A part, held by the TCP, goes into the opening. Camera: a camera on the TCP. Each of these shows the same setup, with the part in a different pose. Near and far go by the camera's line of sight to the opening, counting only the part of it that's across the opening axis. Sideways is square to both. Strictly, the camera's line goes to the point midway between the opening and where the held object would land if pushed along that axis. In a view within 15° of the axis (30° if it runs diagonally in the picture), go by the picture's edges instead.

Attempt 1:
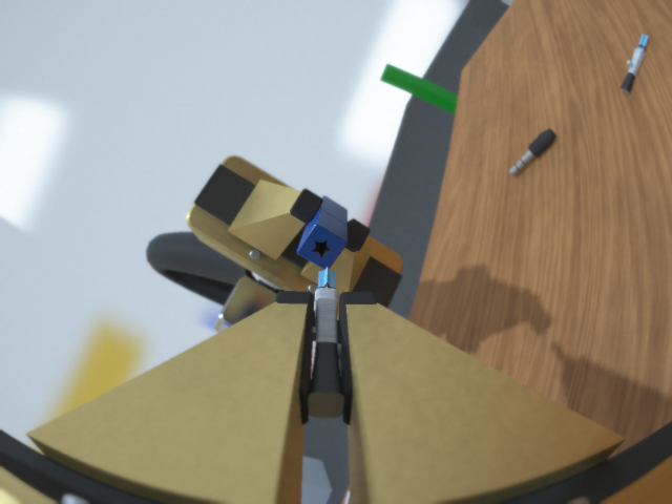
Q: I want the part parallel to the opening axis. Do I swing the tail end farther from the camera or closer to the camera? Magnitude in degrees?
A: 1° farther
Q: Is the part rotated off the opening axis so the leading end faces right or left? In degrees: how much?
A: 3° left
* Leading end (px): (326, 273)
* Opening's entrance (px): (321, 248)

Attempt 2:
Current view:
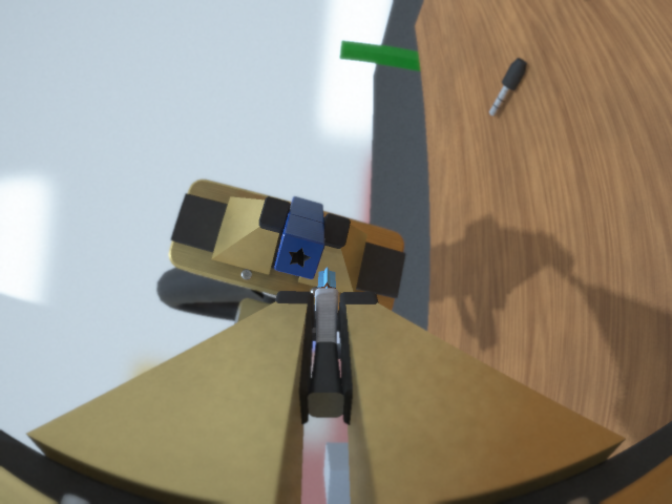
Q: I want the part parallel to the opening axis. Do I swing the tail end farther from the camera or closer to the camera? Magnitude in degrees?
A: 3° farther
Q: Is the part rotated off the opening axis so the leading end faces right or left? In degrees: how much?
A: 2° right
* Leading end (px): (327, 273)
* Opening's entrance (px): (299, 257)

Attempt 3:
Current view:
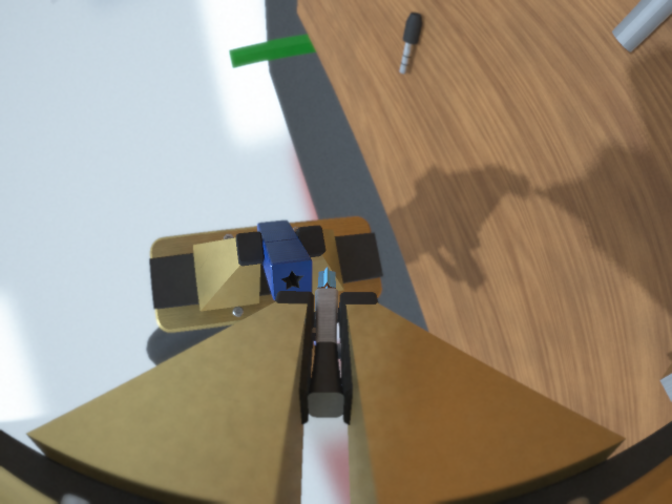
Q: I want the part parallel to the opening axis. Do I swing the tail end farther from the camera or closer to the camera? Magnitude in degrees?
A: 9° farther
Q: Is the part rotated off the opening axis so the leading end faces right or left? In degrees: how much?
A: 16° right
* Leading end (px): (327, 273)
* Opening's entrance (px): (292, 280)

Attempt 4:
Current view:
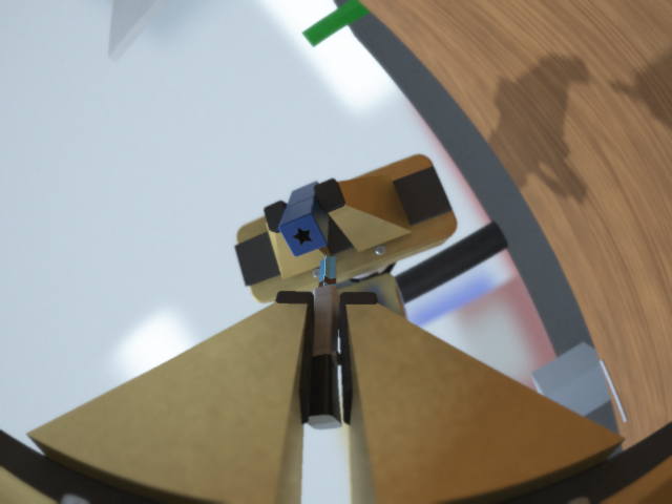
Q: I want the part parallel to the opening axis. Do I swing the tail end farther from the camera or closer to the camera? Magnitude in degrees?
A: 8° closer
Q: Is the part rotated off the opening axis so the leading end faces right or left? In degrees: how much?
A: 0°
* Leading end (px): (329, 260)
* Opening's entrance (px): (303, 236)

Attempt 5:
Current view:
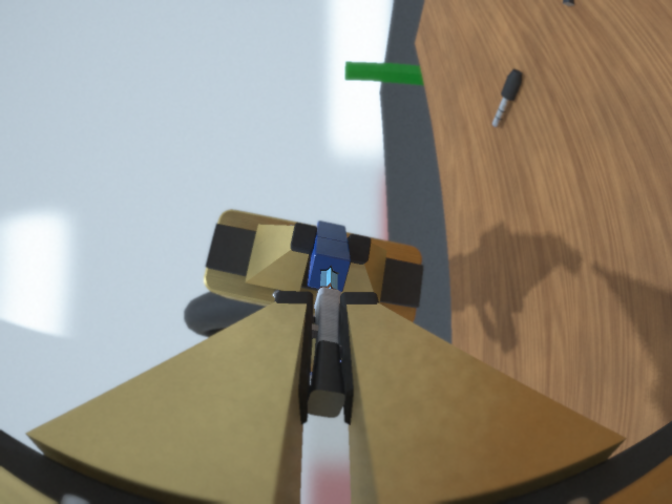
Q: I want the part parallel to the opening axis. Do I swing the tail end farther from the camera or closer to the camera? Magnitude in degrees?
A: 0°
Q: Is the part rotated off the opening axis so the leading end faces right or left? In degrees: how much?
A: 1° right
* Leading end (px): (328, 274)
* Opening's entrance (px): (328, 274)

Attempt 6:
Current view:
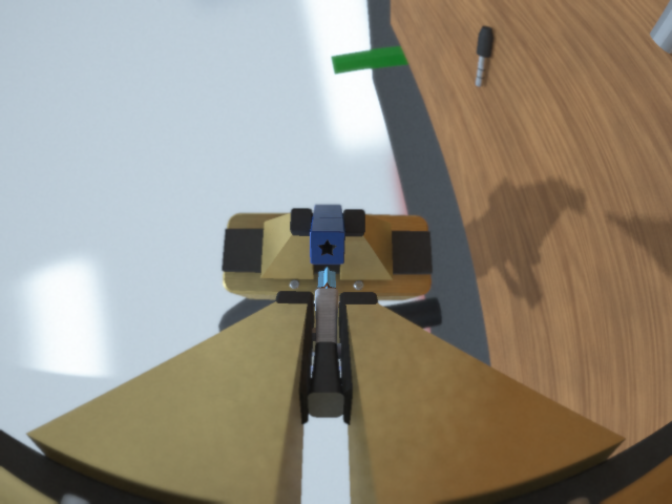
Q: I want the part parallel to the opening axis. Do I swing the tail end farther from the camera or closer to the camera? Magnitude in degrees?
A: 0°
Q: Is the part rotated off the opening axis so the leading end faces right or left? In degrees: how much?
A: 0°
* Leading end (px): (327, 273)
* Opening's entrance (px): (327, 248)

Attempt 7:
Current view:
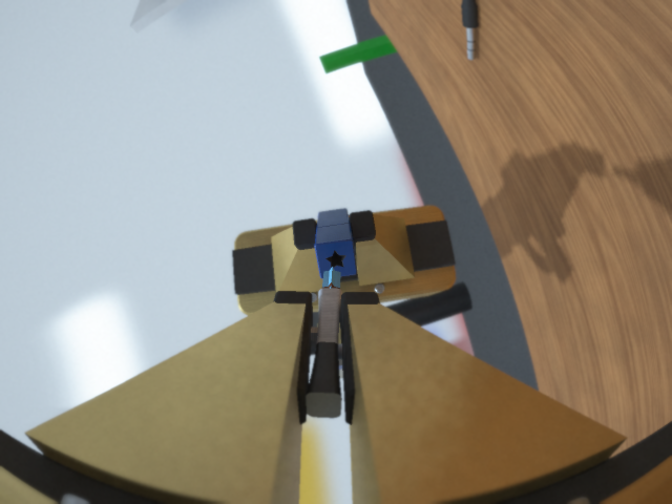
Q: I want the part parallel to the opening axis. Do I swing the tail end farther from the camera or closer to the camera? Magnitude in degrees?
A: 0°
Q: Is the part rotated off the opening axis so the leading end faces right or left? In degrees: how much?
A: 2° right
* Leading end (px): (332, 273)
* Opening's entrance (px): (336, 260)

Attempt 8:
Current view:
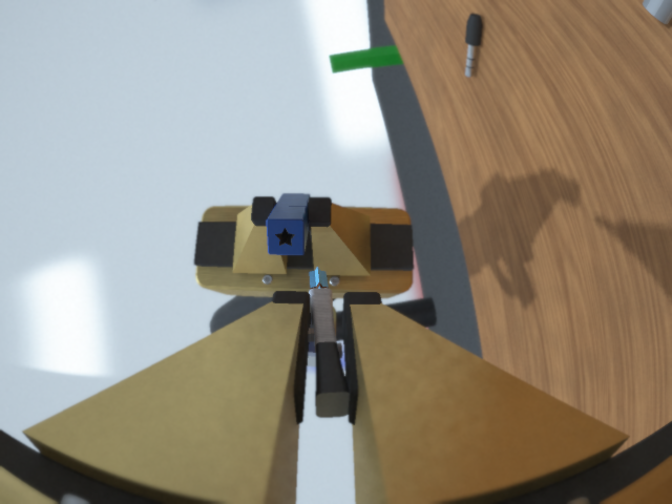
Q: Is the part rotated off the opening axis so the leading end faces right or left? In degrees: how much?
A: 5° left
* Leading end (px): (317, 273)
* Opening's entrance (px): (285, 237)
